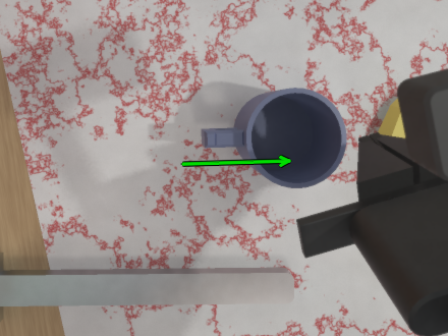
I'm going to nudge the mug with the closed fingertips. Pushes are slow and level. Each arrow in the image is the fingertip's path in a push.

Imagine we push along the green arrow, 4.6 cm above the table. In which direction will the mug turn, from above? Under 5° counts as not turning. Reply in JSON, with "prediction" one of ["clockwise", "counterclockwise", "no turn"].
{"prediction": "counterclockwise"}

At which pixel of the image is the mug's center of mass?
[274, 135]

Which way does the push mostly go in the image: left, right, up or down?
right

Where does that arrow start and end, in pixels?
From [183, 164] to [288, 160]
